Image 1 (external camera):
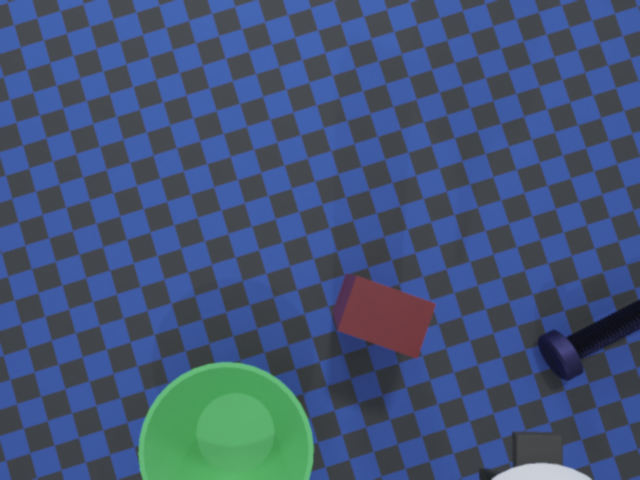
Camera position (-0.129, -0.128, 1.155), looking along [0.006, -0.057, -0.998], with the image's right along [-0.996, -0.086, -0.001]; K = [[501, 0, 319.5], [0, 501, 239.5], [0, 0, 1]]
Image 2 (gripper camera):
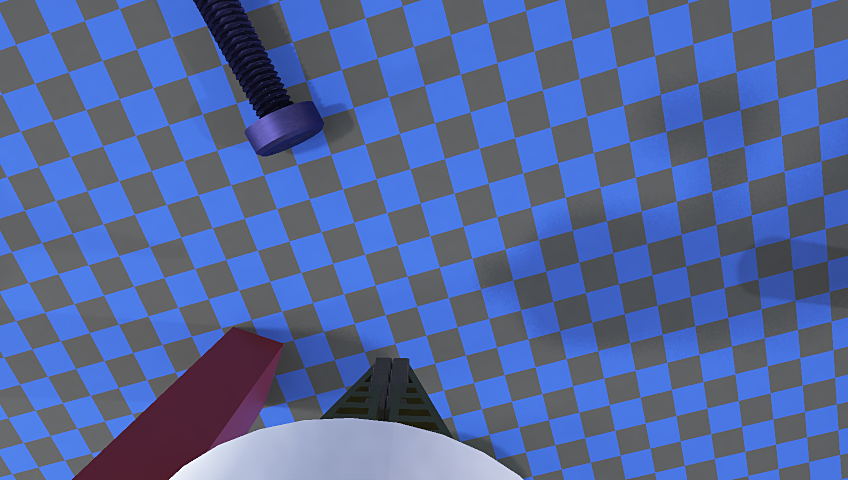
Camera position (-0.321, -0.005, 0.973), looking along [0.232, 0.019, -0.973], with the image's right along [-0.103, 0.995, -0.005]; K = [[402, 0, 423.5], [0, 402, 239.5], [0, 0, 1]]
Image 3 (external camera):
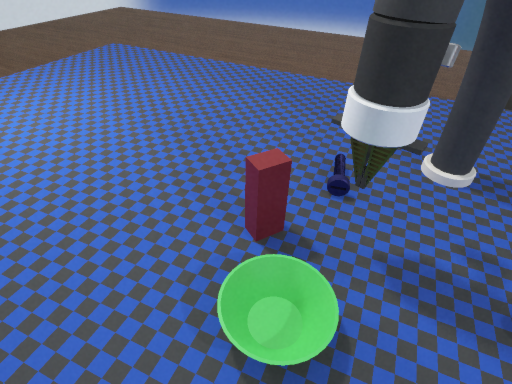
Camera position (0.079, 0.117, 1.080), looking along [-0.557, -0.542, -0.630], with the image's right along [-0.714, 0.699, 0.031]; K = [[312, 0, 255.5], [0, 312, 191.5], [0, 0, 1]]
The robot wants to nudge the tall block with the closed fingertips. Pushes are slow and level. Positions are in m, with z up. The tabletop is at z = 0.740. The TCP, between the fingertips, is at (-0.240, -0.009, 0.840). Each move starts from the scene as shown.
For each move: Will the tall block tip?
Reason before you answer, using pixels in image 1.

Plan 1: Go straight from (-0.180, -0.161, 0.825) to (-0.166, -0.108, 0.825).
Center of mass: (375, 308)
Path: (401, 226) to (374, 305)
The push is 0.085 m up, and the edge of the base is 0.017 m past the center of mass.
Tipping takes table friction over about 0.2, and most tables have more.
Answer: Yes.

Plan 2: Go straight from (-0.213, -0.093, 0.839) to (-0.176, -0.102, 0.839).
Center of mass: (375, 308)
Path: (450, 337) to (392, 316)
The push is 0.099 m up, and the edge of the base is 0.024 m past the center of mass.
Tipping takes table friction over about 0.2, and most tables have more.
Answer: Yes.
